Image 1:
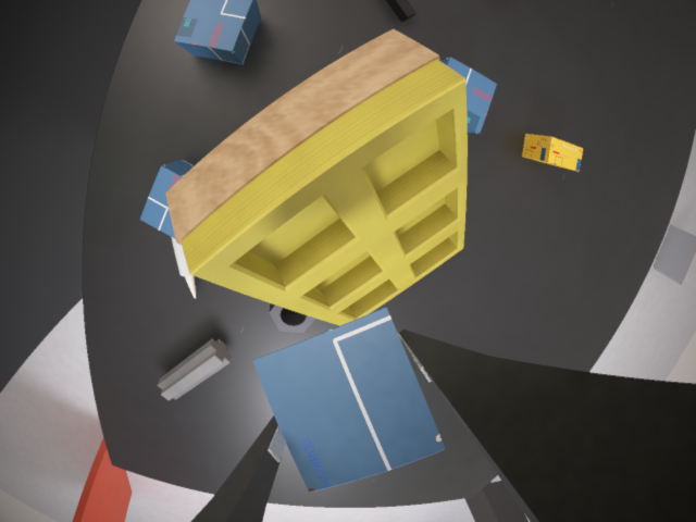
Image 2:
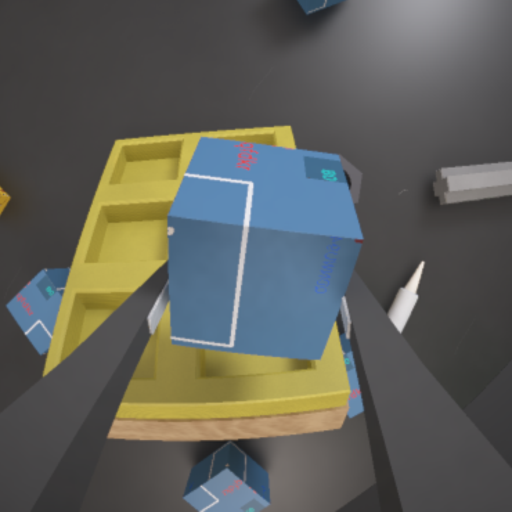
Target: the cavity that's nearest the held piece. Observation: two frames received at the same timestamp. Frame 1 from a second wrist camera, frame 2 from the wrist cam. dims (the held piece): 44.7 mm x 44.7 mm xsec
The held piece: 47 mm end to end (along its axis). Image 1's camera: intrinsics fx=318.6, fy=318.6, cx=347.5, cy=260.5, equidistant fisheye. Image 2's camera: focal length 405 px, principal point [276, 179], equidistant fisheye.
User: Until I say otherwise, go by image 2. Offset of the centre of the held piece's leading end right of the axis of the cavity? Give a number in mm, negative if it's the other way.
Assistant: +0.4

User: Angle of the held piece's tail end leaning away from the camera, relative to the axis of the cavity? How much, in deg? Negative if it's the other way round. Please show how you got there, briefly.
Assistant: Leading end at [250, 301]
30 mm back along its center line: [260, 230]
If it were straight, that would be at [242, 241]
The difference has a component of 11.0 px farther from the camera
At about 2.54 px/mm, that's 11.0 / 2.54 = 4.3 mm
Its tail end leans asin(4.3 / 30) = 8° that way, so its leading end points closer to the camera
Final answer: +8

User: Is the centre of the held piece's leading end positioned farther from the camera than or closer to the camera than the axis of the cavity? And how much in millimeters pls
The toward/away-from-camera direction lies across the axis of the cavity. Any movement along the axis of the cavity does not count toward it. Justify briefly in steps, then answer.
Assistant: Image 2: leading end at [250, 301], cavity at [252, 325]
Image 1: leading end at [331, 334], cavity at [301, 250]
Let g be the gap along the axis, d the offset away from image 2's camera, and s the offset to the right in image 2
s ≈ 0.4 mm
In image 2 it looks 8.1 mm out along the axis: 0.51 g + 0.86 d = 8.1
In image 1 it looks 31.5 mm out along the axis: 0.86 g + 0.49 d + 0.14 s = 31.5
Solving: g = 47.1 mm, d = -18.5 mm
Final answer: closer, 18.5 mm

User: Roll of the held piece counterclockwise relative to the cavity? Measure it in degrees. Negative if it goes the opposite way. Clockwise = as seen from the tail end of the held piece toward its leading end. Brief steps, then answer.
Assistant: Across its leading end, its midline runs from [184, 292] to [315, 307]
Matched to the cavity, that would run from [183, 298] to [314, 302]
So it's rolled about 6° clockwise
Final answer: -6
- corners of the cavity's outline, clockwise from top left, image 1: [233, 265], [323, 197], [357, 239], [286, 289]
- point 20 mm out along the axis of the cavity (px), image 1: [320, 284]
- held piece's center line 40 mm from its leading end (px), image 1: [372, 432]
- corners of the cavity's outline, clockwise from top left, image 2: [200, 286], [297, 279], [312, 366], [199, 375]
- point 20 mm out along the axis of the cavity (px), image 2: [248, 301]
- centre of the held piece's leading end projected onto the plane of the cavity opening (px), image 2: [257, 361]
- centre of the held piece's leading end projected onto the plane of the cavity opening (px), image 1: [280, 239]
